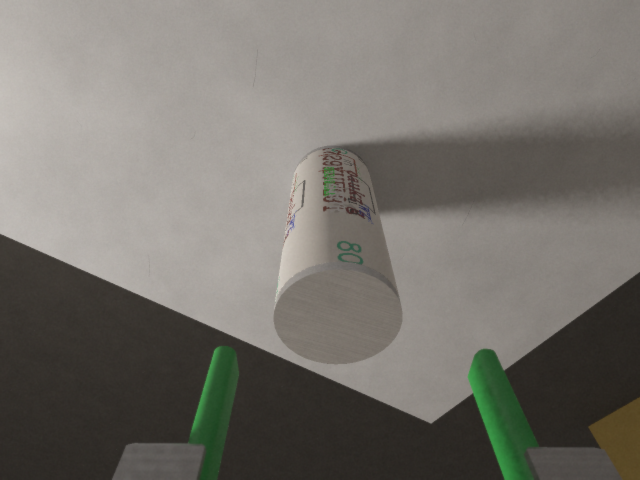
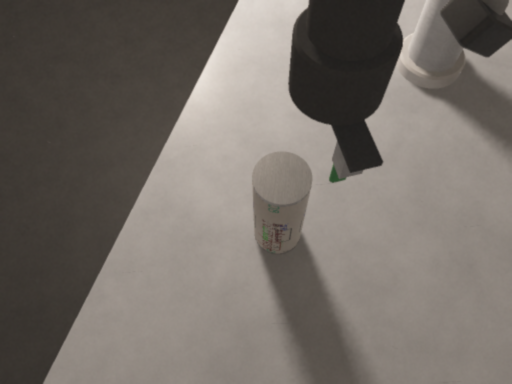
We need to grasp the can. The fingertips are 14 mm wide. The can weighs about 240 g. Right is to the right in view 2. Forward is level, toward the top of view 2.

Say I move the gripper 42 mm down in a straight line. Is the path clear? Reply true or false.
true
